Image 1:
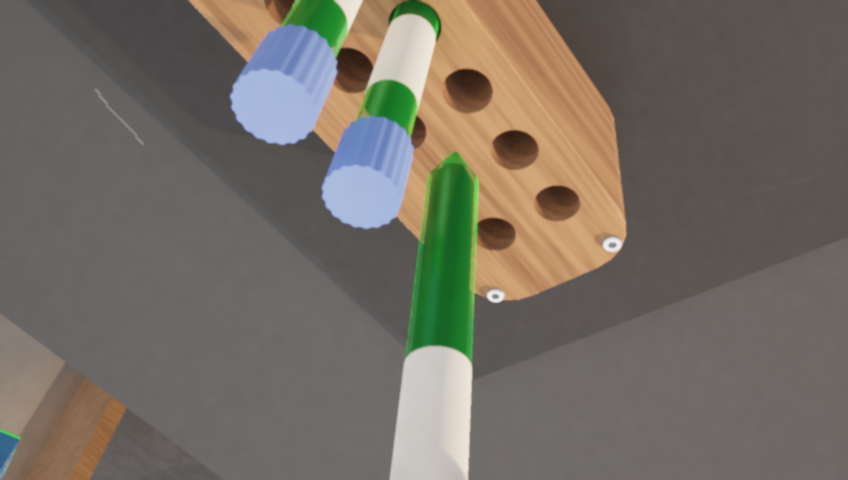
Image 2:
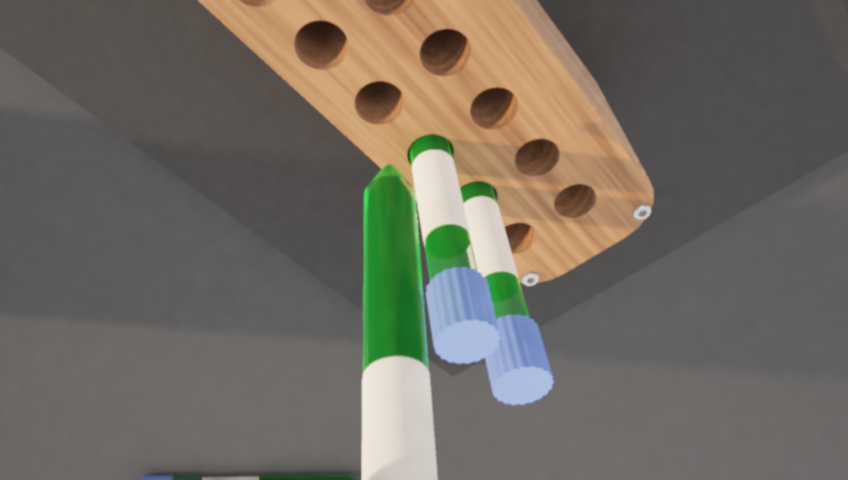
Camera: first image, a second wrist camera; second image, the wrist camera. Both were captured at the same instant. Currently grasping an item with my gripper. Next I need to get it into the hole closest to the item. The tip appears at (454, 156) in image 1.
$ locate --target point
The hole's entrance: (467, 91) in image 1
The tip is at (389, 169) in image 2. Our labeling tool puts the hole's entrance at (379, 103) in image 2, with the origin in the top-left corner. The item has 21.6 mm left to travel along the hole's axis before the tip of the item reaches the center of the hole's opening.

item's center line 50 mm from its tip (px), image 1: (435, 400)
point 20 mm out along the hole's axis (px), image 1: (457, 150)
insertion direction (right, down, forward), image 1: [0.12, -0.66, 0.74]
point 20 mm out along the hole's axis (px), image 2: (386, 164)
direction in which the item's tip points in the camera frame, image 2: [-0.07, -0.66, 0.75]
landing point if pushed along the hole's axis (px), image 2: (380, 102)
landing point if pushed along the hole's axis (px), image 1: (465, 91)

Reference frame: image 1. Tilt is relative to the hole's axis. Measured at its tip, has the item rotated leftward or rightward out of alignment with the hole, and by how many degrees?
Leftward, 3°

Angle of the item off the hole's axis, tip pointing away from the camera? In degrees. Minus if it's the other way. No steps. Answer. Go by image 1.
0

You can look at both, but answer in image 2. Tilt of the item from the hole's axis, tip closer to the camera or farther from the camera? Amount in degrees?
farther, 1 degree

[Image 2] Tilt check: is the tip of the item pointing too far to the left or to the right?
right
